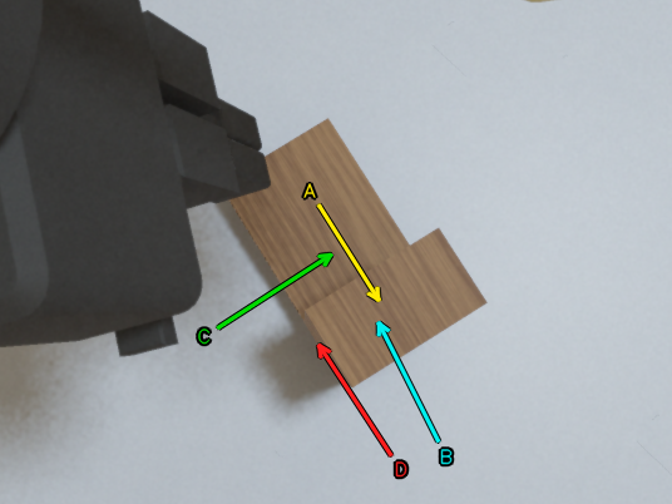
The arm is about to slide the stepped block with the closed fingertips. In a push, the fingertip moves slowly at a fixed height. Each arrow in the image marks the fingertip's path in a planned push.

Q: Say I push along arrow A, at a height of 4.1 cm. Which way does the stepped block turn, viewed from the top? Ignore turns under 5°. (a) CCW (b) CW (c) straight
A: c
